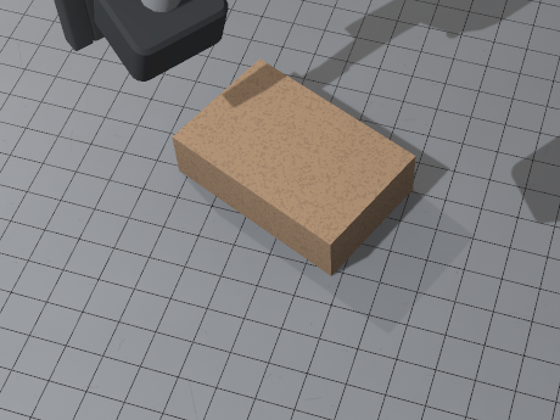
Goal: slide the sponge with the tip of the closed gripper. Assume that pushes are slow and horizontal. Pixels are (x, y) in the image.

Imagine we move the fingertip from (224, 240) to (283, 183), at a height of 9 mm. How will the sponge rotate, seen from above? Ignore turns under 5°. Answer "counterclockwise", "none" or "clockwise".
none
